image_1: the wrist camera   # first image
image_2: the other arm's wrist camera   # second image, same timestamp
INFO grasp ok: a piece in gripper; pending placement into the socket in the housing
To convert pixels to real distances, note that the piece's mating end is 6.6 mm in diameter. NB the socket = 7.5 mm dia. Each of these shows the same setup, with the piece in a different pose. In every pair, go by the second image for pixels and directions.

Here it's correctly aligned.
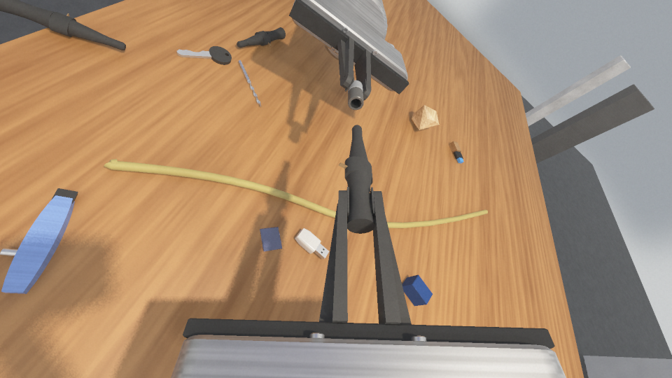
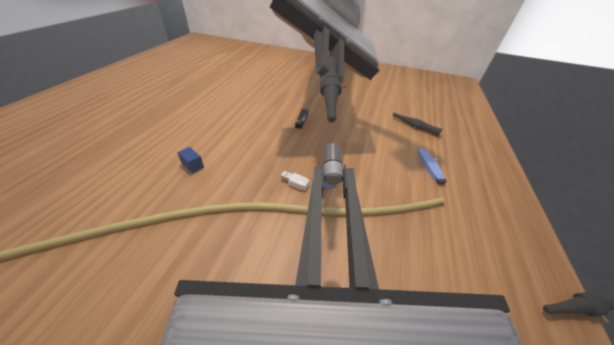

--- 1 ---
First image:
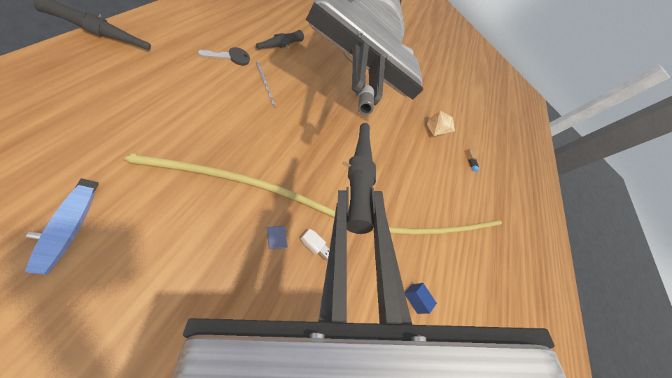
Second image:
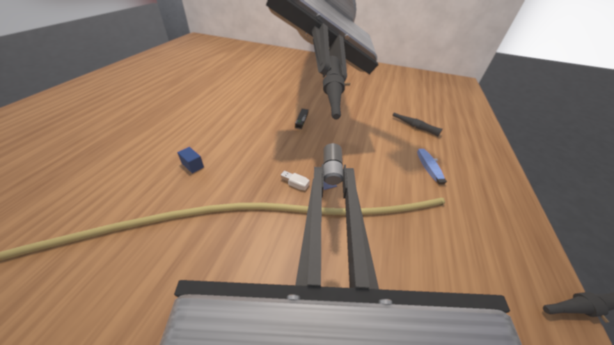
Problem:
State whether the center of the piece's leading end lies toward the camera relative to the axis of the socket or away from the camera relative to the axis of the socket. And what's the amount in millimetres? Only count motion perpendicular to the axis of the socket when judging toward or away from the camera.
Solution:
Toward, 3.6 mm
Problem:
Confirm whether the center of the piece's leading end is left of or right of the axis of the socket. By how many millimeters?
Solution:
Right, 3.3 mm
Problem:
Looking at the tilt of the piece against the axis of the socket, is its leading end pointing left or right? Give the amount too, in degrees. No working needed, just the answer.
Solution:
Right, 1°
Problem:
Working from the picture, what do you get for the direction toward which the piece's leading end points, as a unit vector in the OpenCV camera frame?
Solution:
[-0.03, 0.77, -0.64]

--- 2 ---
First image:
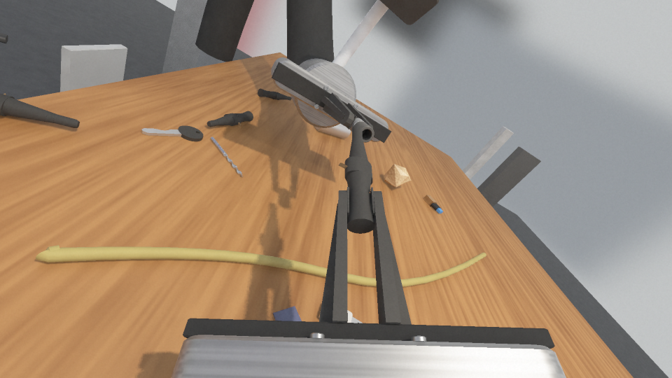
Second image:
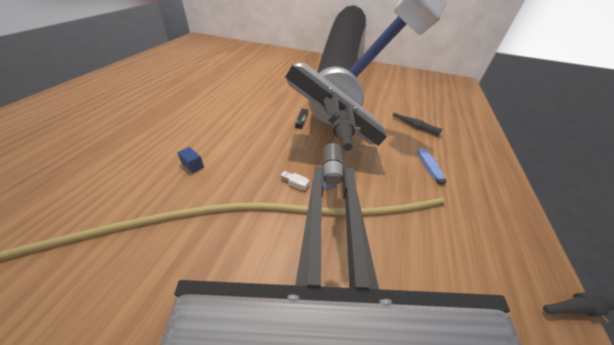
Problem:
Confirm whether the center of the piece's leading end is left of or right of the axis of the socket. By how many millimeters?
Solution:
Right, 9.6 mm
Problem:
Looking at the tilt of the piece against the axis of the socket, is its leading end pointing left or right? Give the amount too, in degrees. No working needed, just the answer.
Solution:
Right, 2°
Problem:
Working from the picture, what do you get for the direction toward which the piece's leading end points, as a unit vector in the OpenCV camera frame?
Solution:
[-0.07, 0.44, -0.89]

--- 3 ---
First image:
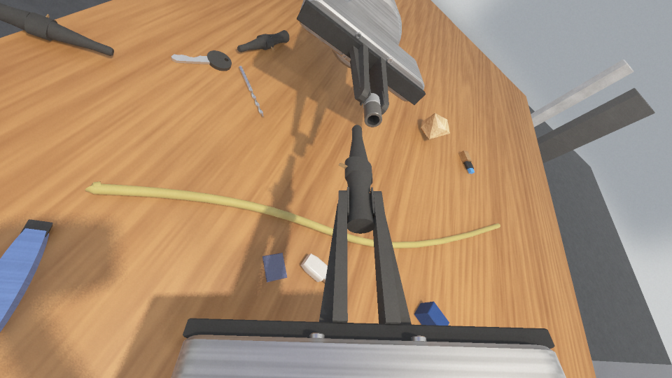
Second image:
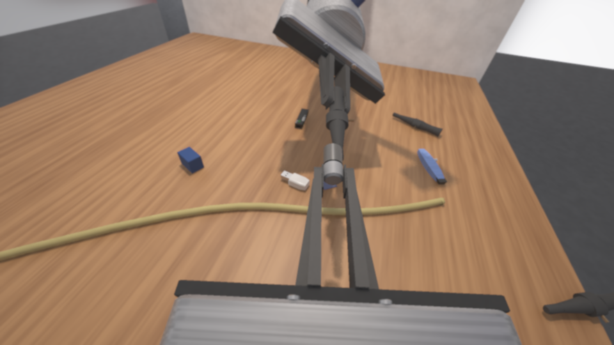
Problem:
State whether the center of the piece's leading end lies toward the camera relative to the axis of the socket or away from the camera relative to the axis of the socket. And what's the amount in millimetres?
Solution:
Away, 11.2 mm
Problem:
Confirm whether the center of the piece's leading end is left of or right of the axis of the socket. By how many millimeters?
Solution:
Right, 3.8 mm
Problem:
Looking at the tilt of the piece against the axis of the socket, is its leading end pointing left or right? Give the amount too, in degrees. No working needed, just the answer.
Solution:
0°
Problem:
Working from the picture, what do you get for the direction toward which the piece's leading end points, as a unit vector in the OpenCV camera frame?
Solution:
[-0.05, 0.79, -0.62]
